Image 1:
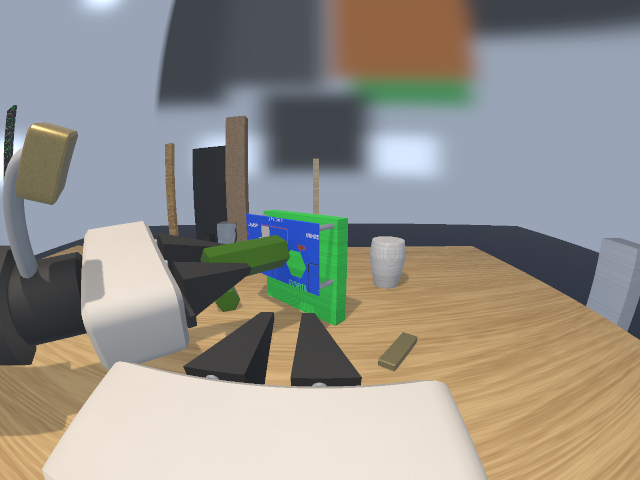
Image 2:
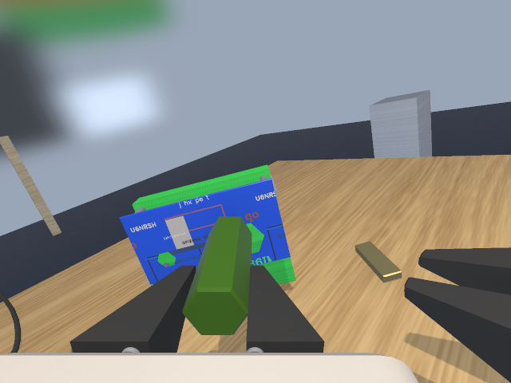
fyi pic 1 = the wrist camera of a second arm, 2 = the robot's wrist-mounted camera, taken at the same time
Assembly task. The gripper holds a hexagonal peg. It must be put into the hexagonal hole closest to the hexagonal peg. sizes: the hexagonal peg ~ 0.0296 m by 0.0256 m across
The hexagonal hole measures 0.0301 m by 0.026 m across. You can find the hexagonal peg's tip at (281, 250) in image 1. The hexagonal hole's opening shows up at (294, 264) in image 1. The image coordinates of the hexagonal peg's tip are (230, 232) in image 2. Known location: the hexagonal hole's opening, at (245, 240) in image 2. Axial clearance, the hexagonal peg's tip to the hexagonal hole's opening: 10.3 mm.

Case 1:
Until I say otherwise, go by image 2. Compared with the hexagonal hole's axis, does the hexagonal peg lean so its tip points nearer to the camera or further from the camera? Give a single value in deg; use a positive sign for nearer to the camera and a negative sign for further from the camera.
+1
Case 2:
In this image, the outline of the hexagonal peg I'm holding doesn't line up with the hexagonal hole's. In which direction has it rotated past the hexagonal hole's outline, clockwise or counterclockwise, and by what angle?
Clockwise, 14°.
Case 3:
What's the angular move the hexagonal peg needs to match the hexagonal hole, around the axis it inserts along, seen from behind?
14 degrees counterclockwise
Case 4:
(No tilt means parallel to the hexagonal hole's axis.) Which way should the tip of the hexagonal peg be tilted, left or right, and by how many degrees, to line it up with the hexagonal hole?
Left, 3 degrees
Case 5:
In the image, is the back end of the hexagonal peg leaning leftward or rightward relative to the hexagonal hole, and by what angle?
Leftward, 3°
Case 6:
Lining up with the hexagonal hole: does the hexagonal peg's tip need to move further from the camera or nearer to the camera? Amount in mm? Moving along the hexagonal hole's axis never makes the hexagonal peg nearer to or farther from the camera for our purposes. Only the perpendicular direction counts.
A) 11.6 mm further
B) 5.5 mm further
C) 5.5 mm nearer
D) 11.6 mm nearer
A
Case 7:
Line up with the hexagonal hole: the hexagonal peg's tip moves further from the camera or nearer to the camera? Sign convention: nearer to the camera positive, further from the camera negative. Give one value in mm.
-11.6
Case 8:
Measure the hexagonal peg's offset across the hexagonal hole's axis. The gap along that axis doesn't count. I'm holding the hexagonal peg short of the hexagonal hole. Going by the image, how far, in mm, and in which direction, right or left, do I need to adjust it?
10.7 mm, right
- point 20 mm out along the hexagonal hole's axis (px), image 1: (278, 269)
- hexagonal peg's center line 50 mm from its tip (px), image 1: (232, 261)
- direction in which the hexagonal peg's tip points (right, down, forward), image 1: [0.71, -0.16, 0.69]
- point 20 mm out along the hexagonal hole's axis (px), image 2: (245, 255)
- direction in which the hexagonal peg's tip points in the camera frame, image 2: [0.00, -0.33, 0.94]
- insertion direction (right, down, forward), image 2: [-0.05, -0.32, 0.95]
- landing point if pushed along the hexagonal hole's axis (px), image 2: (231, 226)
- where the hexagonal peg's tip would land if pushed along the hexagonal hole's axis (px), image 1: (289, 248)
